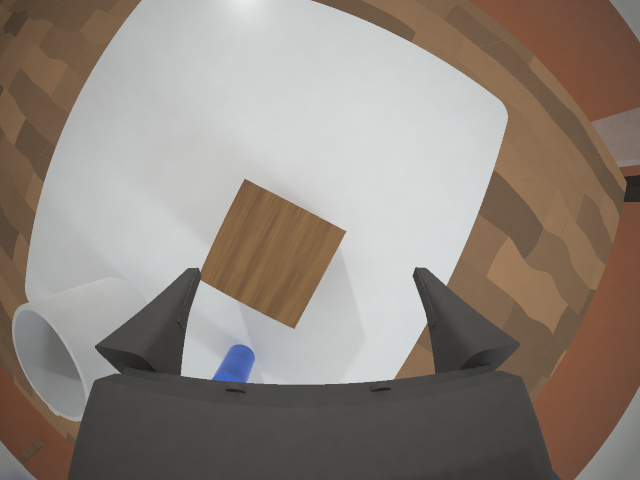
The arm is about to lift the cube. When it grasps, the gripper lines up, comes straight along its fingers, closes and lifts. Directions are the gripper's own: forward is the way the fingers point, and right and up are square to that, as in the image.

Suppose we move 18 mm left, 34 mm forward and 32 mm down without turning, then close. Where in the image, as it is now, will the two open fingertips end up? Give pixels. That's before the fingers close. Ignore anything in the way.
[201, 268] and [352, 269]

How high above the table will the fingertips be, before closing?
44 mm

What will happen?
It's held firmly, and lifts cleanly.
